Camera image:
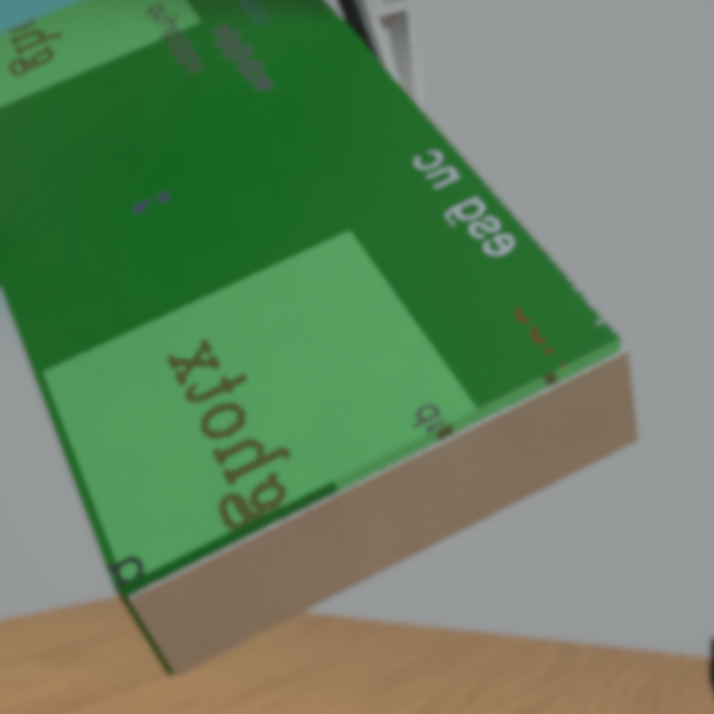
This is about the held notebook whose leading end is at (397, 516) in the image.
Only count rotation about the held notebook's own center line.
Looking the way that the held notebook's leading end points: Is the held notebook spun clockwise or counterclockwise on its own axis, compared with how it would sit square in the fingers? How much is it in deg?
13° clockwise

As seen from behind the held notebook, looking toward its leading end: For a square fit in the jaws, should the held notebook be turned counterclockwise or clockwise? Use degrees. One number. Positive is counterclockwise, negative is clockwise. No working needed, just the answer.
13
